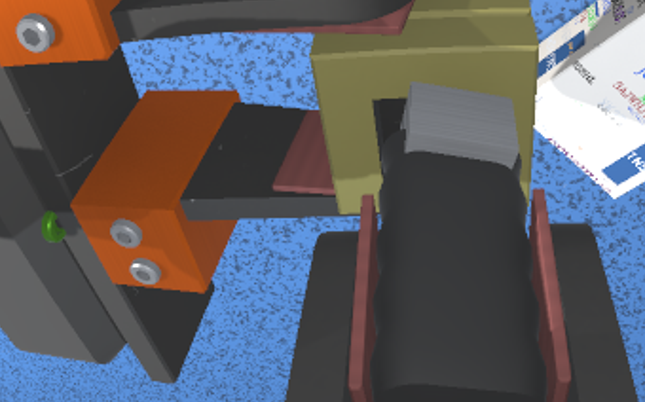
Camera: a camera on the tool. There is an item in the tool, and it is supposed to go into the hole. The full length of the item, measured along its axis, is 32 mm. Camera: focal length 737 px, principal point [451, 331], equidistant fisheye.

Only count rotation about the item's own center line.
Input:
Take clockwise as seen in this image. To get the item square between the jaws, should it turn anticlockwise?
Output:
Yes
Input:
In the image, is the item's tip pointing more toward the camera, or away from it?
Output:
Away
